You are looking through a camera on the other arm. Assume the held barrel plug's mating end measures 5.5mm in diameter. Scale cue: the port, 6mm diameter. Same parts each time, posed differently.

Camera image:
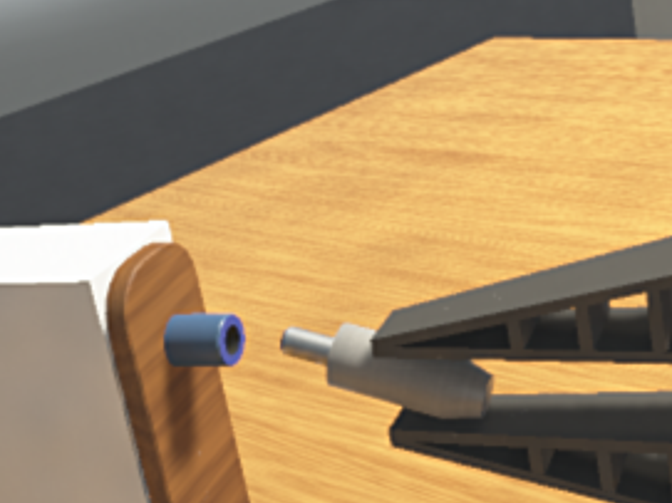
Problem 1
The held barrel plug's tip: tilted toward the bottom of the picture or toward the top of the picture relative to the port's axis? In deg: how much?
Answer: Up, 15°

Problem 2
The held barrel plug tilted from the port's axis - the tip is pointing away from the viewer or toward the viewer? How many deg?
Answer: Toward, 8°

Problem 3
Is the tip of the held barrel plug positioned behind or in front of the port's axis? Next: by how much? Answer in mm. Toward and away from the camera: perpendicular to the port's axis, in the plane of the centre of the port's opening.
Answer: 0.0 mm

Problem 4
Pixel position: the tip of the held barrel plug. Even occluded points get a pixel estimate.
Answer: [284, 339]

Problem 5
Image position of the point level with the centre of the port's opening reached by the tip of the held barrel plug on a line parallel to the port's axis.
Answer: [232, 339]

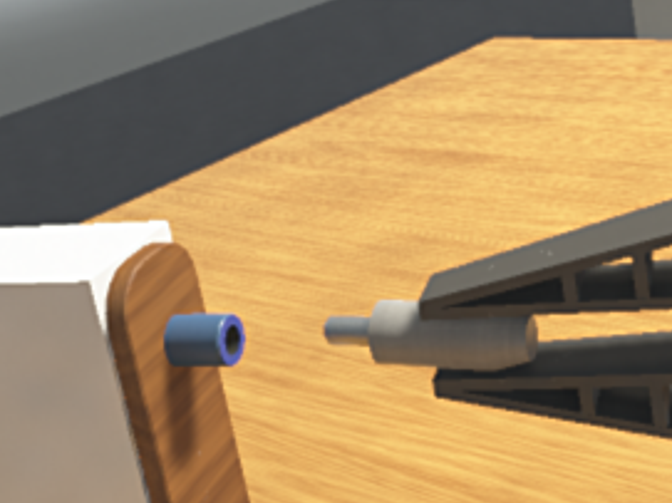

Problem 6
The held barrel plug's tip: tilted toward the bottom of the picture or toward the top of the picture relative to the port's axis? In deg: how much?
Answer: Up, 3°

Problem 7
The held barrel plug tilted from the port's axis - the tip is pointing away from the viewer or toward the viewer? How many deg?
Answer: 0°

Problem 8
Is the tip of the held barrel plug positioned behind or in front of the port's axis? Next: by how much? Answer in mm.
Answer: Behind, 3.4 mm

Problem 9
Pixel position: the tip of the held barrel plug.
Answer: [327, 330]

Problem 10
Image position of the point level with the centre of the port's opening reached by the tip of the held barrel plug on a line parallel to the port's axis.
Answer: [241, 331]

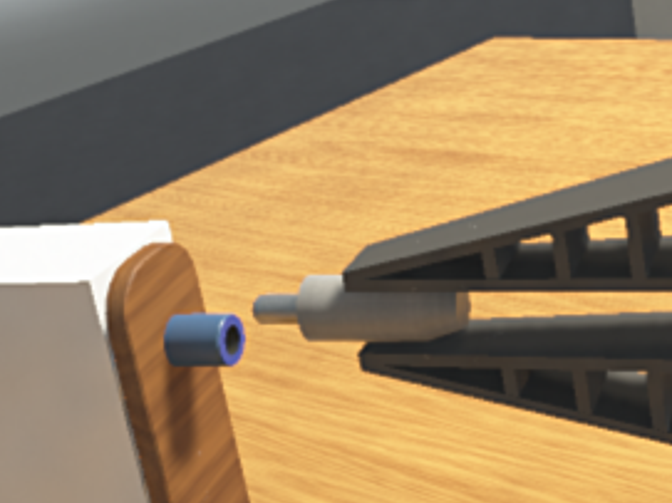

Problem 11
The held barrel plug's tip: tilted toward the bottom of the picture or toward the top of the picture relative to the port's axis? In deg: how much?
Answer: 0°

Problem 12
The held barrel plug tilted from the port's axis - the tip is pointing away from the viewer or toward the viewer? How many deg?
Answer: 0°

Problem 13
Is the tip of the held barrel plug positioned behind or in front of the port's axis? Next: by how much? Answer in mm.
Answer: In front, 7.6 mm

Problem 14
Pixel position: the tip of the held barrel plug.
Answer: [257, 309]

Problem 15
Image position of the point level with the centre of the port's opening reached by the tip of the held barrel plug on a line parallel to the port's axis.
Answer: [212, 310]

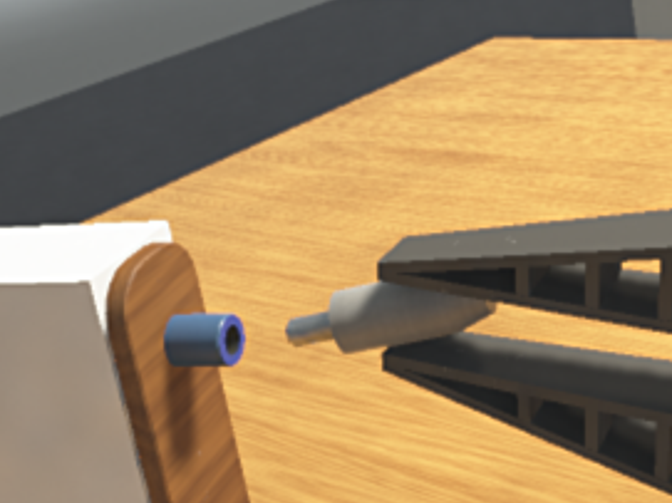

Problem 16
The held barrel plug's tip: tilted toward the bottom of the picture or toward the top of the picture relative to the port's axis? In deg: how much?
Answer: Down, 10°

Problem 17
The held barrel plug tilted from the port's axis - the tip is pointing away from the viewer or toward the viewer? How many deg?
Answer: 0°

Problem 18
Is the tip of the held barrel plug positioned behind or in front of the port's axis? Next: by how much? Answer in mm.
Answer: Behind, 0.7 mm

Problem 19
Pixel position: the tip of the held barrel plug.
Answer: [290, 333]

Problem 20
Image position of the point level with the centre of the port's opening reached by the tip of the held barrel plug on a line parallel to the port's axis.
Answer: [234, 334]

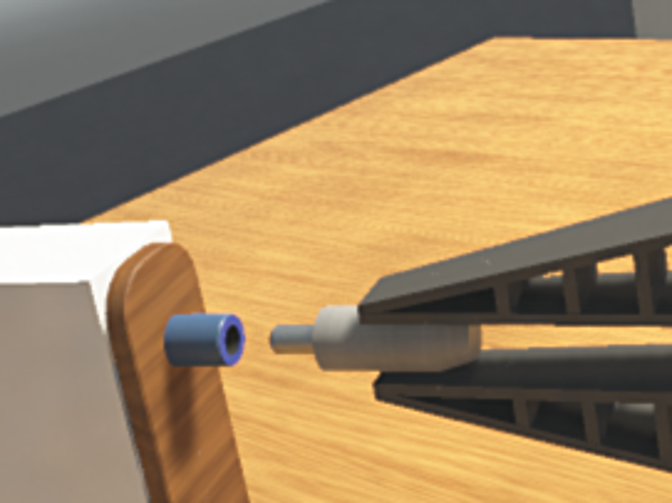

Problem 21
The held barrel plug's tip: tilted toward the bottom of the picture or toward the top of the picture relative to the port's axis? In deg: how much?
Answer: 0°

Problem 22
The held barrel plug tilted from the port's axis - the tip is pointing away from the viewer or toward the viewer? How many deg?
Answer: 0°

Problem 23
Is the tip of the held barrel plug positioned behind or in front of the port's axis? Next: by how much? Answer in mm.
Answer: 0.0 mm

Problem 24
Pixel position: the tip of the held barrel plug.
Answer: [273, 339]

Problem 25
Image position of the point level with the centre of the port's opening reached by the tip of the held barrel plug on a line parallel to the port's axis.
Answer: [232, 340]

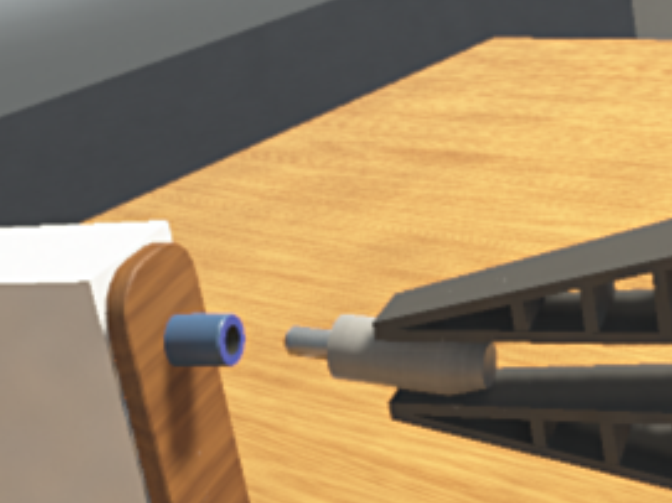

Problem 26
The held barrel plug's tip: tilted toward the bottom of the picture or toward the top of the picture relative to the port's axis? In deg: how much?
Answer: Up, 7°

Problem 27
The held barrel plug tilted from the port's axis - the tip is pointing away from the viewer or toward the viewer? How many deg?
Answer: Away, 1°

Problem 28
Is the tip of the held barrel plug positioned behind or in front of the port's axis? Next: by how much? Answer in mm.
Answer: Behind, 0.1 mm

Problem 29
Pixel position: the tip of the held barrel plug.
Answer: [289, 340]

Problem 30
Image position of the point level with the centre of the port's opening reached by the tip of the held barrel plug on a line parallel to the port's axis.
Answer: [232, 340]

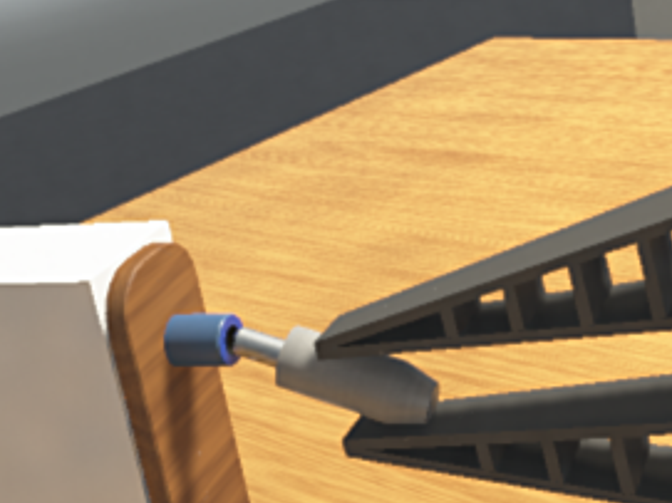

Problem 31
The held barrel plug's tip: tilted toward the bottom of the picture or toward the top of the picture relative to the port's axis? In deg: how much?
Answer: Up, 17°

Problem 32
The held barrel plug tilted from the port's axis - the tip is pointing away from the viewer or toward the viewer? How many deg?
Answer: Toward, 8°

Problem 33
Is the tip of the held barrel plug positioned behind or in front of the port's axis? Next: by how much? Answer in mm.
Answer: Behind, 0.2 mm

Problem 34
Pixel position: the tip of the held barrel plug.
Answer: [236, 339]

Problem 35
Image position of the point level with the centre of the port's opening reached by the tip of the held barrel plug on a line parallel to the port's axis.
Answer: [232, 339]

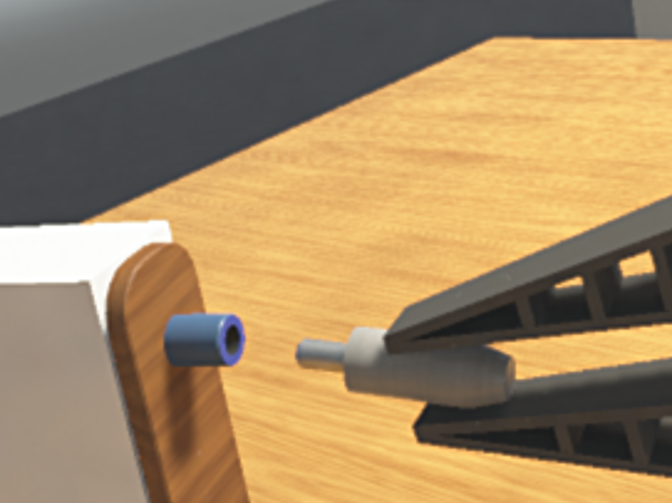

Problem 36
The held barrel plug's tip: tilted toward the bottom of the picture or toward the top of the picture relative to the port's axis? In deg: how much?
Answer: Up, 7°

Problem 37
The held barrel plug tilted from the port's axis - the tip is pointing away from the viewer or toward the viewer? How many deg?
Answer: Toward, 4°

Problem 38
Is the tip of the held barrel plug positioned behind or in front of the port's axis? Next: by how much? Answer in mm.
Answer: In front, 2.4 mm

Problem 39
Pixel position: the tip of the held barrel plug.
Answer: [299, 352]

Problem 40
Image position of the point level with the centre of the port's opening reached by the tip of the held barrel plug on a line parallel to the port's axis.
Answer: [225, 353]
